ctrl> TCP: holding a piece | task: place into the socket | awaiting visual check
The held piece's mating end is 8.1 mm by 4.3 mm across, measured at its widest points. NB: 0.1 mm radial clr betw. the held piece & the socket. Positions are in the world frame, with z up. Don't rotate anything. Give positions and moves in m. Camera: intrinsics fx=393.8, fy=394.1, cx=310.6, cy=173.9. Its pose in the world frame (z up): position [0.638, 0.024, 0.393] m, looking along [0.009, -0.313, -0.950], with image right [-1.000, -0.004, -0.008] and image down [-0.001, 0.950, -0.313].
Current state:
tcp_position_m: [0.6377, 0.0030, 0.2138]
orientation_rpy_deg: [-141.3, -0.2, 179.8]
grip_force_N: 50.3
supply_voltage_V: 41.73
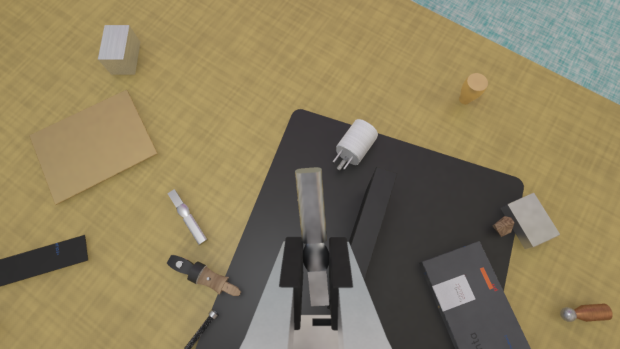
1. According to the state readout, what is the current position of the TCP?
[0.6377, 0.0030, 0.2138]

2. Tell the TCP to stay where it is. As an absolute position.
[0.6377, 0.0030, 0.2138]

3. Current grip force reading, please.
50.3 N

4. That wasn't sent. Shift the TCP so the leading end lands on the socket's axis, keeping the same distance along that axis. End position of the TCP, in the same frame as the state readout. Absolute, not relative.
[0.6368, 0.0020, 0.2125]
